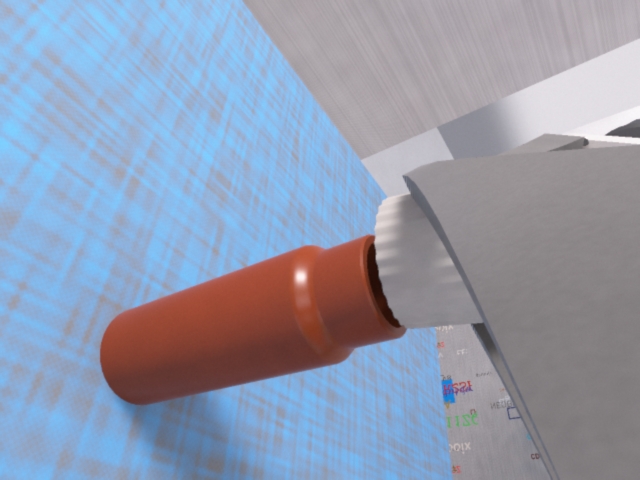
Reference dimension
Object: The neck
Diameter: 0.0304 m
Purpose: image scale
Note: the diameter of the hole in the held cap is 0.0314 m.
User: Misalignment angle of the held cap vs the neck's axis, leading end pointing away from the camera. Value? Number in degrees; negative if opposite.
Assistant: 1
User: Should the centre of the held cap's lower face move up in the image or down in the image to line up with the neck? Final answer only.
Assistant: down
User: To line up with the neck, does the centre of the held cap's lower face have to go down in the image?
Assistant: yes
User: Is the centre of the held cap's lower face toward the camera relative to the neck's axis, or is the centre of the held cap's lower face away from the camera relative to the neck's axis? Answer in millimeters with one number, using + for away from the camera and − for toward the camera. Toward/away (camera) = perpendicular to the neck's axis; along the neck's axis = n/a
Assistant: 0.5
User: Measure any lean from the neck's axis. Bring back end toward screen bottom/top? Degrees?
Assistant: Toward screen top, 8°
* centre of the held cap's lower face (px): [401, 262]
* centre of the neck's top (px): [387, 284]
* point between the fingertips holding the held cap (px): [446, 249]
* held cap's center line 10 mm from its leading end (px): [436, 256]
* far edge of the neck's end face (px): [403, 278]
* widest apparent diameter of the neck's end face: 104 px
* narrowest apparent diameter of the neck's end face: 36 px
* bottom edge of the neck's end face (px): [403, 334]
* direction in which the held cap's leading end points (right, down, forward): [-0.86, 0.18, 0.48]
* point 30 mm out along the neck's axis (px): [494, 253]
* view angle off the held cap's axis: 71°
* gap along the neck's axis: 5.8 mm
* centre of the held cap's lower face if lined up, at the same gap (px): [406, 278]
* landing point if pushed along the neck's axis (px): [383, 267]
